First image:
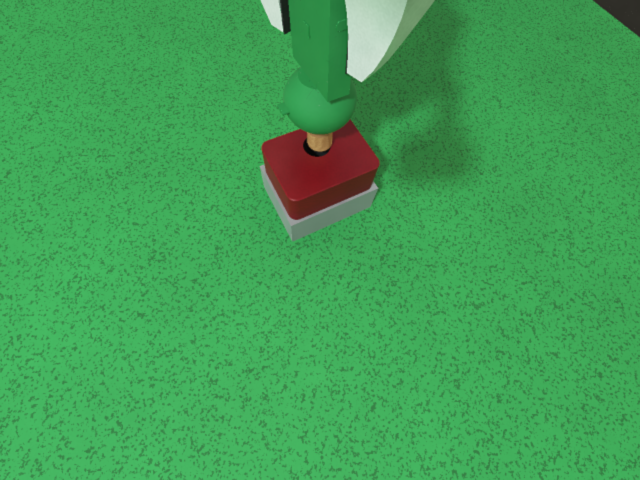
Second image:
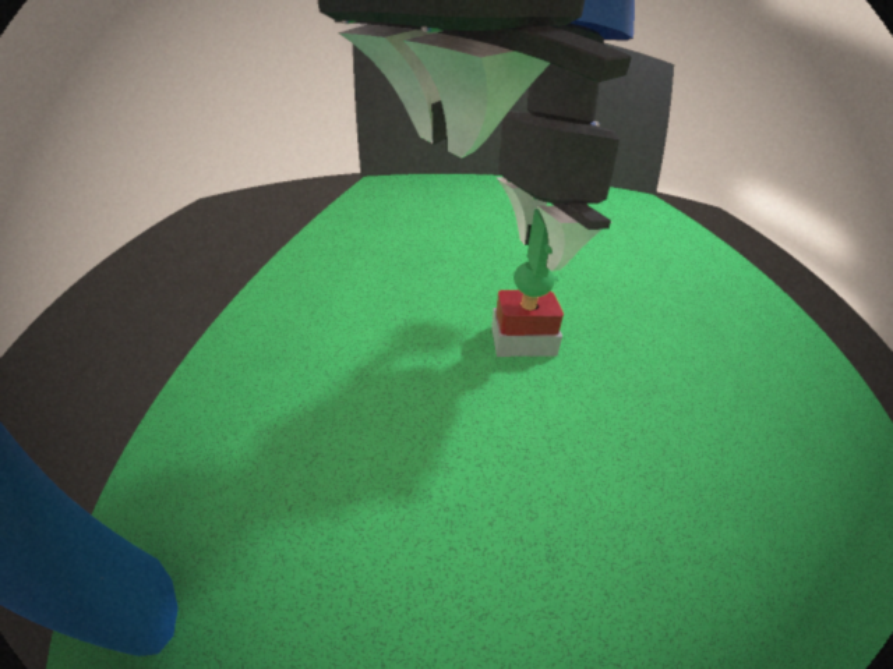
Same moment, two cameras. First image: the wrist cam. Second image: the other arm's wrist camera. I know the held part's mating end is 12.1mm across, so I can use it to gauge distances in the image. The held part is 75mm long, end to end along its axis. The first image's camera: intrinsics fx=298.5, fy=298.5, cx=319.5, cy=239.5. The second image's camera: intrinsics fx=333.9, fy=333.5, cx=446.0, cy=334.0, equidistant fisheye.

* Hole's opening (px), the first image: (316, 145)
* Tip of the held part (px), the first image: (319, 142)
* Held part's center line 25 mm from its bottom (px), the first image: (319, 98)
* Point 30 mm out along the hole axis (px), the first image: (320, 94)
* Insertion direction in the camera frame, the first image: [-0.05, 0.39, 0.92]
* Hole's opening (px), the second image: (530, 305)
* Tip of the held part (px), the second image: (528, 305)
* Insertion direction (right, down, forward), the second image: [0.00, 0.79, 0.62]
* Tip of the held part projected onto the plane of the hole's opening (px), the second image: (528, 306)
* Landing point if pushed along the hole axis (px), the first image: (319, 143)
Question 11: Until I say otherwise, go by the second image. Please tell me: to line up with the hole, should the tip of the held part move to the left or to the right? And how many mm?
1.7 mm right
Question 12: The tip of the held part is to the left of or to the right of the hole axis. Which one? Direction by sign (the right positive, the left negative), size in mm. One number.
-1.7
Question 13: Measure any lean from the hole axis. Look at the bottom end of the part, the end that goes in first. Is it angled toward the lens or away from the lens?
away
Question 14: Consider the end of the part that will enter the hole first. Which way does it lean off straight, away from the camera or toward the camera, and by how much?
Away from the camera, 4°
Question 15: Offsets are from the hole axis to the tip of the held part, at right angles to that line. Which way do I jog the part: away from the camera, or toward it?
away
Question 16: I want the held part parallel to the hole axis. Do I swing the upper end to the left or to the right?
Left
